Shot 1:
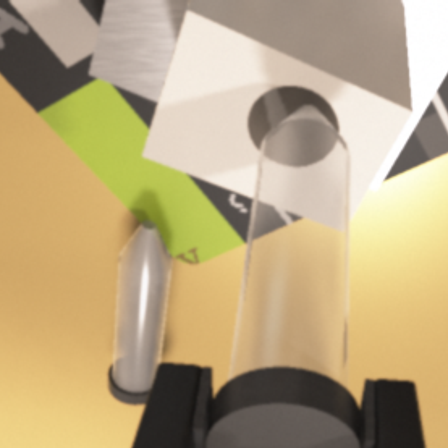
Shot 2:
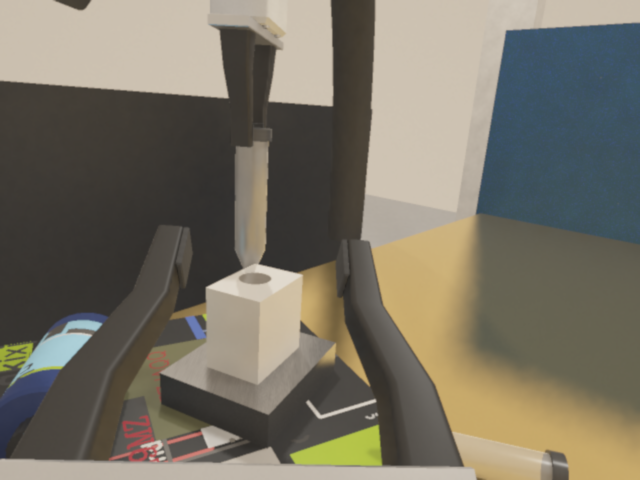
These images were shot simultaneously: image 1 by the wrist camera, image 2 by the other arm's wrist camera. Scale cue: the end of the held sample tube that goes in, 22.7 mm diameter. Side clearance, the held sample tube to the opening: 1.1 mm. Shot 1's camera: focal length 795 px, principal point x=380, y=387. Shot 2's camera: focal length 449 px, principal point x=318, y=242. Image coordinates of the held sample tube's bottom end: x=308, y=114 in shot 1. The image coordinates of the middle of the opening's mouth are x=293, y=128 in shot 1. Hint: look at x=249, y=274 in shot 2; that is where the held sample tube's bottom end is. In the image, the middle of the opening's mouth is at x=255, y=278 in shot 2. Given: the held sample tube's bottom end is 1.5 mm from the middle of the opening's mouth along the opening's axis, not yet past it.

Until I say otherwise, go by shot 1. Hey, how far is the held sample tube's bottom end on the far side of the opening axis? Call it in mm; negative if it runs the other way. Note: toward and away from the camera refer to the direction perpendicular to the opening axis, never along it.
-5.5
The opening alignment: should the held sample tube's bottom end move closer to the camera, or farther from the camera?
farther
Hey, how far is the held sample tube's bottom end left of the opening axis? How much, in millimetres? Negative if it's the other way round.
-3.7
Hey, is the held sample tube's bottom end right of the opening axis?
yes
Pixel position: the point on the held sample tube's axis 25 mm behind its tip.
x=304, y=170
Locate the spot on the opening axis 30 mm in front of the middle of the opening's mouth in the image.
x=287, y=196
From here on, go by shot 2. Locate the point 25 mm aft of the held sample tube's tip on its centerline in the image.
x=250, y=242
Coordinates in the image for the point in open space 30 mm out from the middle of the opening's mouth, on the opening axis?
x=256, y=240
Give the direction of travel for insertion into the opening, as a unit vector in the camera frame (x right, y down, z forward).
[-0.06, 0.96, 0.28]
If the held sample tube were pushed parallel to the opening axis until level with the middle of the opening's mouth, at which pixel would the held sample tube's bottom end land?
x=249, y=275
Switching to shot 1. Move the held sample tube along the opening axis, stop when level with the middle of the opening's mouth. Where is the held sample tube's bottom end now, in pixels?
x=308, y=111
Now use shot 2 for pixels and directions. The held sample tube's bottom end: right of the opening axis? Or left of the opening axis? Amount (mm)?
4.4 mm left
